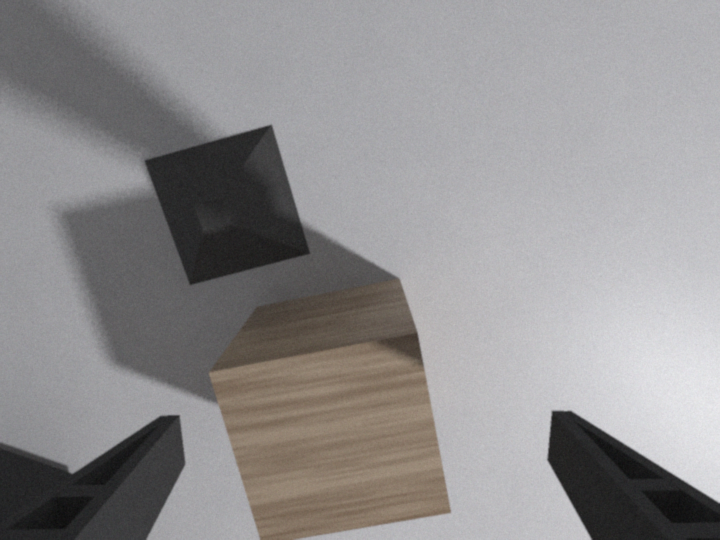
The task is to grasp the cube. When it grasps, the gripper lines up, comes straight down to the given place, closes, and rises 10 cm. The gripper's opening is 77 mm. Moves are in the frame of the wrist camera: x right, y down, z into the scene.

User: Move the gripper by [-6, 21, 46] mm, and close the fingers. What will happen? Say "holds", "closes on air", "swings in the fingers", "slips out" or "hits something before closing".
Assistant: holds

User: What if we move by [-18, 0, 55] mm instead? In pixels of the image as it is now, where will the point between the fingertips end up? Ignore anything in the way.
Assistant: [308, 375]

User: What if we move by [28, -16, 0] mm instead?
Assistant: [496, 361]

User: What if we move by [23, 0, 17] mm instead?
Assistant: [458, 412]

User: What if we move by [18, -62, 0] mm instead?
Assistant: [449, 144]

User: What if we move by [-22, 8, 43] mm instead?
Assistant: [290, 410]

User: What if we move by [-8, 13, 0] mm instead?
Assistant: [329, 499]
